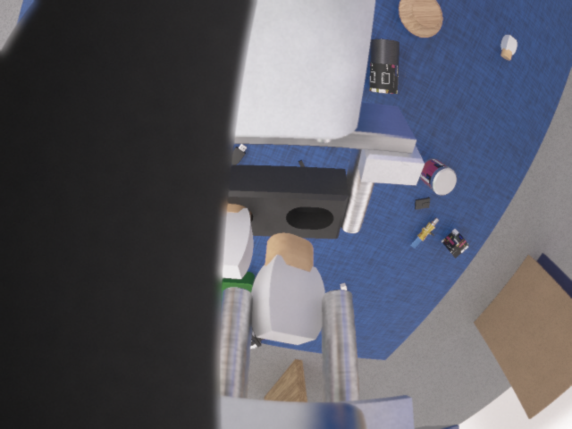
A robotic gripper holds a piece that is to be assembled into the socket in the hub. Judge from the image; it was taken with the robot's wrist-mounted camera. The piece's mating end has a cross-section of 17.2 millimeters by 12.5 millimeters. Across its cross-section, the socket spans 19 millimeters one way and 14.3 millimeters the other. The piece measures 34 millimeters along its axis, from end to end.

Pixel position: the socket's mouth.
(309, 218)
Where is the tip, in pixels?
(290, 244)
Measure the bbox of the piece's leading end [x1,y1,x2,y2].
[268, 233, 311, 254]
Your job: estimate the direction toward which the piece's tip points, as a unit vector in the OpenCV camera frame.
[0.05, -0.78, 0.62]
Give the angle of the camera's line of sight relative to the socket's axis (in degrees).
52.1
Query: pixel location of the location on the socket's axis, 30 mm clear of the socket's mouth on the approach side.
(309, 289)
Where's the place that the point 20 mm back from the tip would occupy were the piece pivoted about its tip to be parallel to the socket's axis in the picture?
(287, 296)
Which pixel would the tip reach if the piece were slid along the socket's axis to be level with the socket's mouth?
(291, 214)
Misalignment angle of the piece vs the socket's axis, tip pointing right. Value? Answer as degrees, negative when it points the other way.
-0.1
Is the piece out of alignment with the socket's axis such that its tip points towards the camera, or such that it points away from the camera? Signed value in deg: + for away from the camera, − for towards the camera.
0.0
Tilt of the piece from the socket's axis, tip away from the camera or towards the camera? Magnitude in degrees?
0.0°
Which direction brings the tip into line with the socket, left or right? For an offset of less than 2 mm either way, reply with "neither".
right
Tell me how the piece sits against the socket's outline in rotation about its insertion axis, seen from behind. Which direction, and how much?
Clockwise, 31.2 degrees
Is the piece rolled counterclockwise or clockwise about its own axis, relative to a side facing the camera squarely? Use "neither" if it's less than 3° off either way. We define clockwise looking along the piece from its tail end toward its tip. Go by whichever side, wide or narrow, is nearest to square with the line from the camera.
clockwise
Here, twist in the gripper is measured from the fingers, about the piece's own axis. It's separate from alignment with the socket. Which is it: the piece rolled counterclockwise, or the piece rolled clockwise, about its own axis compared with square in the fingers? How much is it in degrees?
31.2° clockwise
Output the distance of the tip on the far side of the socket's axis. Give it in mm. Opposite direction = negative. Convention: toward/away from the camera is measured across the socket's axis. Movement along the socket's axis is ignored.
-2
